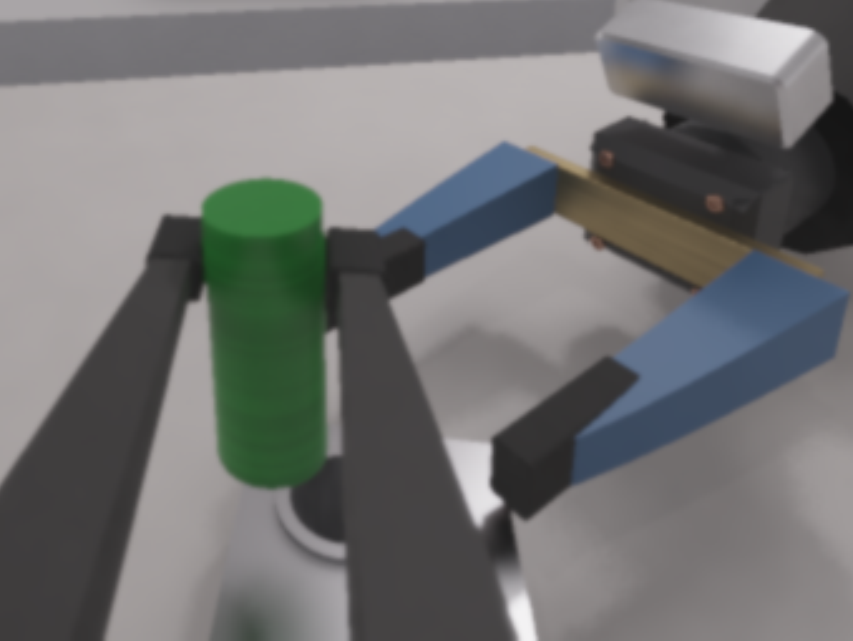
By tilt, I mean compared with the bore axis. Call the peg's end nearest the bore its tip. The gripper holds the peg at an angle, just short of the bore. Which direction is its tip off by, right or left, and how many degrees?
Right, 2 degrees
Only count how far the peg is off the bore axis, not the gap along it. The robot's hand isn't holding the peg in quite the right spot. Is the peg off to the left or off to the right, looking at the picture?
It's off to the left.
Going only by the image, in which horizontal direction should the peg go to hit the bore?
Rightward
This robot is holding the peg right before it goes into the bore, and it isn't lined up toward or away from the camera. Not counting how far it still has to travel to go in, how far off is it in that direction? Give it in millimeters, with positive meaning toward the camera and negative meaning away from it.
+10.7 mm
